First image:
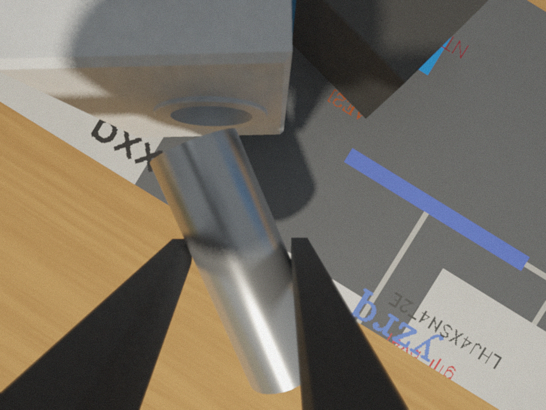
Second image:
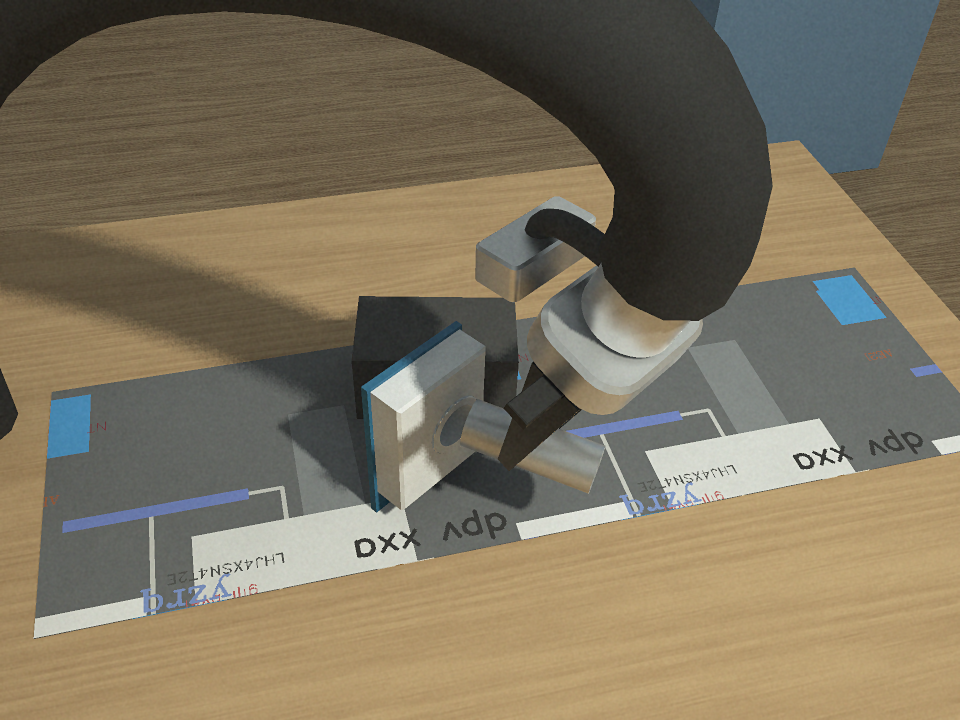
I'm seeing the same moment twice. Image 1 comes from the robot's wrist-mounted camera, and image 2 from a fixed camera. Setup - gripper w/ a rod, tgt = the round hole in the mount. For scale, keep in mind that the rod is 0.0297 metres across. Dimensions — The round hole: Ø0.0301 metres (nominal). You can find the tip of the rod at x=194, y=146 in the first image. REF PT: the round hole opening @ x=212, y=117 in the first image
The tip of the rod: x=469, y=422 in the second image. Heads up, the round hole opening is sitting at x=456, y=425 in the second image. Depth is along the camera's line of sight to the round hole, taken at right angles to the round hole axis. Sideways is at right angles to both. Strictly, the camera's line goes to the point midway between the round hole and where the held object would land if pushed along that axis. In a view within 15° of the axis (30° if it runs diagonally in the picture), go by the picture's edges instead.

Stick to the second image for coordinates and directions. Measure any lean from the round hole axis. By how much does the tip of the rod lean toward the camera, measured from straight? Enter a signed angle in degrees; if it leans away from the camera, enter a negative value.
17°

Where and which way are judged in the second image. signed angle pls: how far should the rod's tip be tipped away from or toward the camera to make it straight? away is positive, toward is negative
+17°

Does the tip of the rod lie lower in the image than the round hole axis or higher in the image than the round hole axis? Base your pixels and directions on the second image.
Higher

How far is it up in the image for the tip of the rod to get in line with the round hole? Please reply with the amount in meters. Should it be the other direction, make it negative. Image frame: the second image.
-0.006

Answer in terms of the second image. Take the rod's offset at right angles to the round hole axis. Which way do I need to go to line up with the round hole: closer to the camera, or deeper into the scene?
Deeper into the scene.

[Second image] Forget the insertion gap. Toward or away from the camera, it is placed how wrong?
Too much toward the camera
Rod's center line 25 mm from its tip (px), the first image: x=224, y=216
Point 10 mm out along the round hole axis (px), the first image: x=212, y=144
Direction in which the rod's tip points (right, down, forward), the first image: [-0.39, -0.92, -0.09]
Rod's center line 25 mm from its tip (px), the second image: x=508, y=436
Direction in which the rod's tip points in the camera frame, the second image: [-0.93, -0.33, 0.17]
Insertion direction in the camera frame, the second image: [-0.74, -0.49, 0.47]
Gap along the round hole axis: 0.013 m
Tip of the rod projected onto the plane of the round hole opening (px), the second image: x=453, y=410
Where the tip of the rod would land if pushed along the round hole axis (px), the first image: x=193, y=105

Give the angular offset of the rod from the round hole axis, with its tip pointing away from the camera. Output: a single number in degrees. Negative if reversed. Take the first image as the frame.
-1

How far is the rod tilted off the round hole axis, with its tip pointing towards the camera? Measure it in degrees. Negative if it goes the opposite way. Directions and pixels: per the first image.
1
